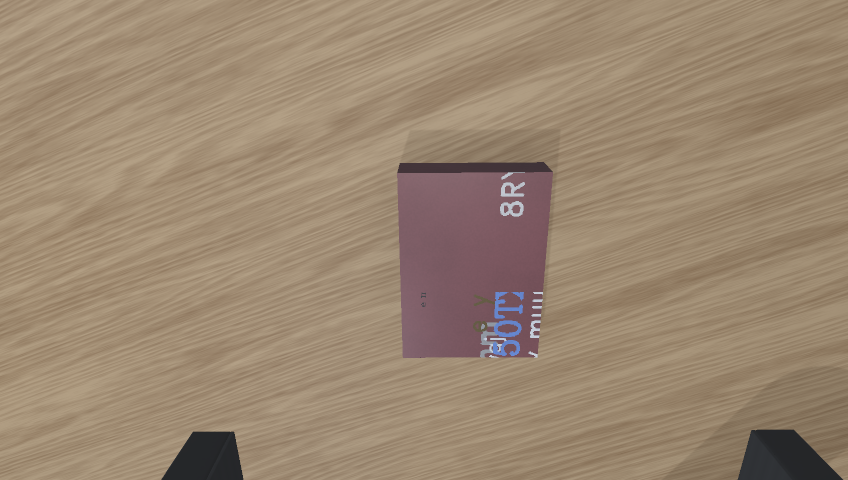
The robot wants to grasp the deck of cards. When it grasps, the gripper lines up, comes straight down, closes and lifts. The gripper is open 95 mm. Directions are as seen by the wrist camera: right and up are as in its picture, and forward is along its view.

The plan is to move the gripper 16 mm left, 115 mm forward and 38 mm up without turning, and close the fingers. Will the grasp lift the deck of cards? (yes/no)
no

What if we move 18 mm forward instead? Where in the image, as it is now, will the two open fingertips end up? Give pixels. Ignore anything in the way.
(268, 425) and (692, 424)

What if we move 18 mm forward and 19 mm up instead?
(269, 343) and (693, 340)

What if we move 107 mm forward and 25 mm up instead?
(336, 282) and (574, 280)
